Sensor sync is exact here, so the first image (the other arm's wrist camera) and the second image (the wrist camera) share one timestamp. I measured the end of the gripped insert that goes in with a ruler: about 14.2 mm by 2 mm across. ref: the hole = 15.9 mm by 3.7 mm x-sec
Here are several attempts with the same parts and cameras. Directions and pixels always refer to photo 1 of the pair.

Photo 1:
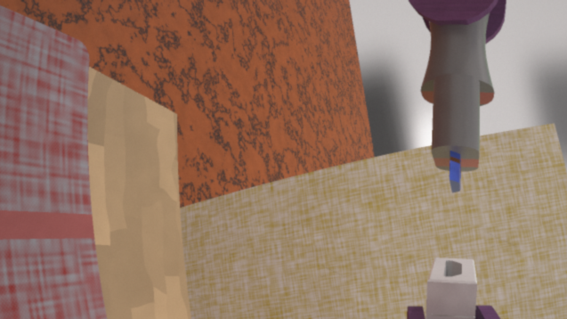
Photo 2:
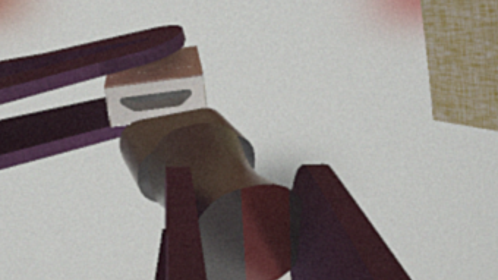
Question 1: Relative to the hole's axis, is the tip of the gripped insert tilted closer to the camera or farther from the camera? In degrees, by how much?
closer, 14 deg

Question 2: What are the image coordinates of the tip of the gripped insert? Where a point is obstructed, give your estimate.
(455,186)

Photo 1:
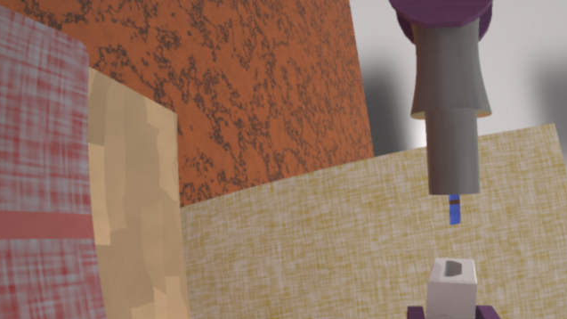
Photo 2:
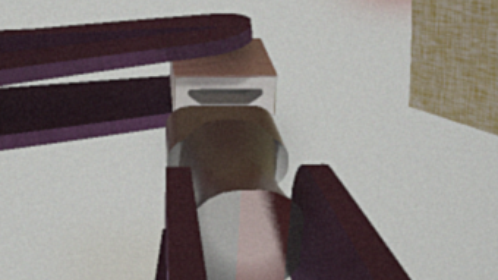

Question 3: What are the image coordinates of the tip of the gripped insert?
(455,220)
